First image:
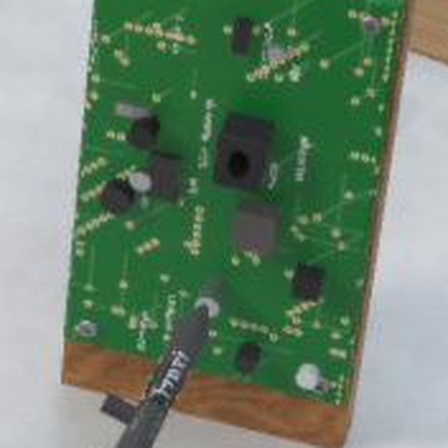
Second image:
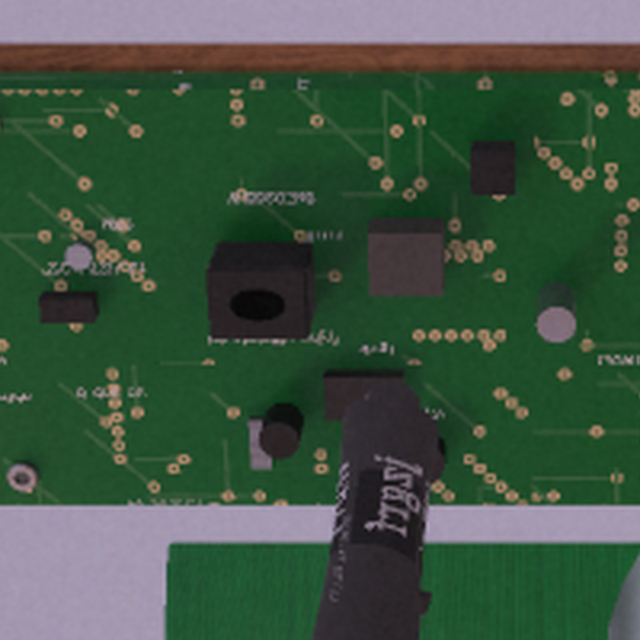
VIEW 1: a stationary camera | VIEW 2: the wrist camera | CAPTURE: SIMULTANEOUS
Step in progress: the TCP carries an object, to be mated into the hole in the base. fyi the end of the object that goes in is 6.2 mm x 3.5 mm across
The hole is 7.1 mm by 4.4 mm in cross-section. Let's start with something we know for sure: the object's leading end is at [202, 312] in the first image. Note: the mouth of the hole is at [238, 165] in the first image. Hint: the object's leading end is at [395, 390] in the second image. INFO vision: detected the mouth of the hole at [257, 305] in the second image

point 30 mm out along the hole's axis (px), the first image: [200, 252]
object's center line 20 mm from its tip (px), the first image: [171, 373]
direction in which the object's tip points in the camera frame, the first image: [0.31, -0.48, 0.82]
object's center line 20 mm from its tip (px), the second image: [384, 489]
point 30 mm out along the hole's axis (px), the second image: [221, 421]
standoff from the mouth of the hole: 24.0 mm
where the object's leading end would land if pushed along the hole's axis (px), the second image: [408, 300]
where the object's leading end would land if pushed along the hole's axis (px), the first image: [232, 241]

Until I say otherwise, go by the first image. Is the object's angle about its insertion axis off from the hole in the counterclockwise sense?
No.

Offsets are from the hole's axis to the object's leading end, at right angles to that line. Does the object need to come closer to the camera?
Yes.

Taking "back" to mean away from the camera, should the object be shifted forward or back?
forward
